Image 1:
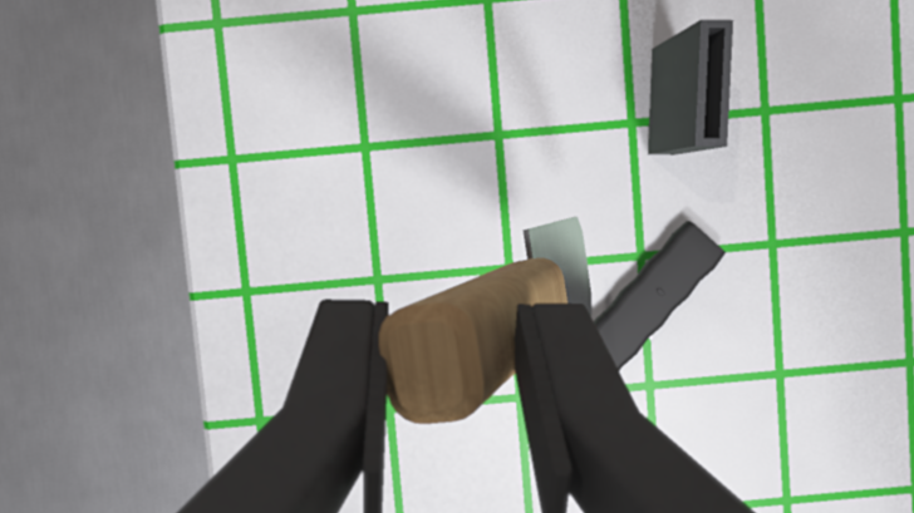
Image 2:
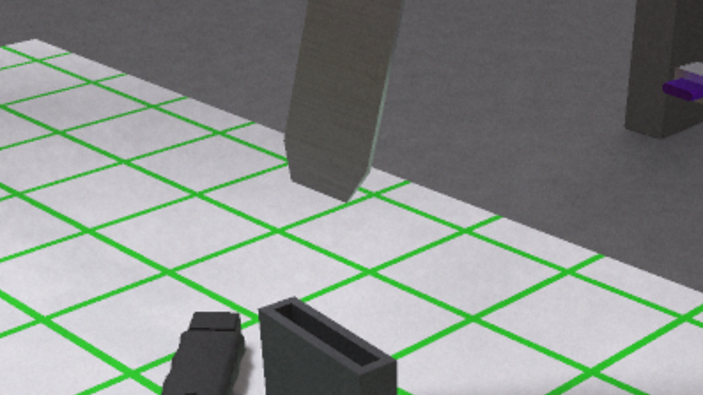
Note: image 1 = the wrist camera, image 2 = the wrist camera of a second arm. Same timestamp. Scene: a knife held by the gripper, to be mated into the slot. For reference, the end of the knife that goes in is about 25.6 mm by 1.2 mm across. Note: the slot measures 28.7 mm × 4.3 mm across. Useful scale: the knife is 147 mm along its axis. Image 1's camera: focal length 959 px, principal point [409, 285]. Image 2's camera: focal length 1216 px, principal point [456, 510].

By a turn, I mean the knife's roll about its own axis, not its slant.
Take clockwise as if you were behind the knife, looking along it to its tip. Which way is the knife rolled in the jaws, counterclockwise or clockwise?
counterclockwise
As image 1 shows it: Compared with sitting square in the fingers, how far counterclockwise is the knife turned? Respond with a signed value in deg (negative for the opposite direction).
10.5
